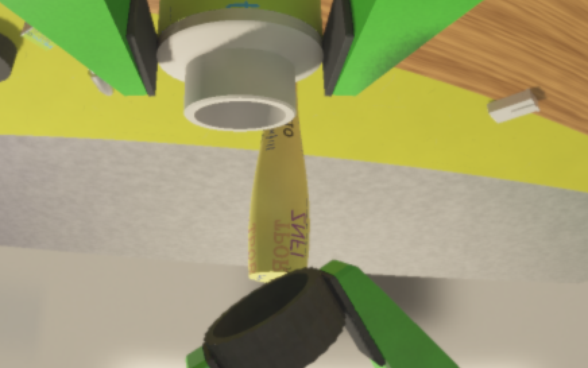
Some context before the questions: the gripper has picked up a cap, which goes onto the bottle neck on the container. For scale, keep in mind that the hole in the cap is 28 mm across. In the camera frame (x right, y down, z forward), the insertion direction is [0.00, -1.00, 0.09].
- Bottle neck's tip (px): (240, 116)
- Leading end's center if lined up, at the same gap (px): (240, 307)
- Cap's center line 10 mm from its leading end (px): (280, 335)

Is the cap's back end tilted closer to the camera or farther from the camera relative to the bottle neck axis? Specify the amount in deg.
12.9 deg farther

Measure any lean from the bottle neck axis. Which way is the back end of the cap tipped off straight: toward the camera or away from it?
The back end is tipped away from the camera.
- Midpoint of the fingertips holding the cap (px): (265, 312)

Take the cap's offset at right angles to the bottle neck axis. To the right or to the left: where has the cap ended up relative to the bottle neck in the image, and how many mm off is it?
To the right, 5 mm

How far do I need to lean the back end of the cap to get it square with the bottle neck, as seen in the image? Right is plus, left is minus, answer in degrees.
-31.7°

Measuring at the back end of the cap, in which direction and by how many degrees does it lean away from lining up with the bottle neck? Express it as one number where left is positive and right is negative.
-31.7°
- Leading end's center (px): (260, 304)
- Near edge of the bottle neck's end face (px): (238, 98)

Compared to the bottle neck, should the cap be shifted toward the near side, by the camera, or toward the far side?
Toward the near side, 10 mm.
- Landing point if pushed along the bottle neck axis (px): (259, 128)
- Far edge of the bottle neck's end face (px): (241, 131)
